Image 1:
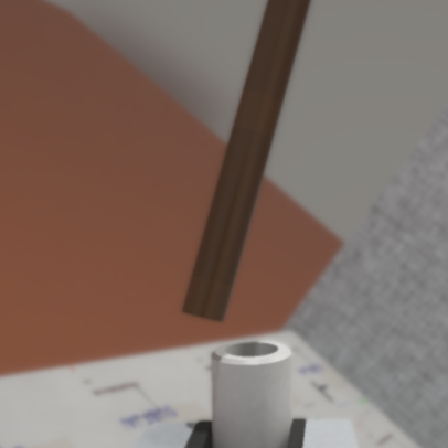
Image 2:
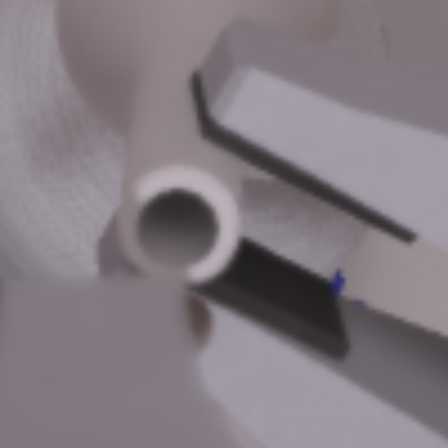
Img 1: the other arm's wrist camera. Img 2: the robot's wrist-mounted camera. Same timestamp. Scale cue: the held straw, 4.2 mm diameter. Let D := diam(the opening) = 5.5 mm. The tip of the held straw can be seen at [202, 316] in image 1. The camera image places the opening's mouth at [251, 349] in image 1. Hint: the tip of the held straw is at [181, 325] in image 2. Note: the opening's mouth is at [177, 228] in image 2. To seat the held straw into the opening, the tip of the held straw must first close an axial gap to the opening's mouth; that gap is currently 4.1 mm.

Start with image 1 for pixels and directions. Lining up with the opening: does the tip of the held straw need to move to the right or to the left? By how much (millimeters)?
Right, 4.7 mm
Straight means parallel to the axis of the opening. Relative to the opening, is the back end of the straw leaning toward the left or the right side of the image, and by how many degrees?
Toward the right side, 16.0 degrees
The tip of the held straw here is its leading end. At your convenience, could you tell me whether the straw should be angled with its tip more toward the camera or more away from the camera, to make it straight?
Away
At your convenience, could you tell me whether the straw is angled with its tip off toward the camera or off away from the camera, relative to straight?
Toward
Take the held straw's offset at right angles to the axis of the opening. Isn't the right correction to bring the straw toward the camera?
No
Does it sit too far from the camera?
No.
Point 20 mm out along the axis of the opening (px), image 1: [249, 152]
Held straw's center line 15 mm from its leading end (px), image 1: [243, 169]
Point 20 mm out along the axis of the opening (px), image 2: [168, 334]
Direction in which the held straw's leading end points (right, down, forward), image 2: [0.01, 0.20, 0.98]
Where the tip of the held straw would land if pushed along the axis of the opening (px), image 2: [182, 304]
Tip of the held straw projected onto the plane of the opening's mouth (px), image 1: [203, 357]
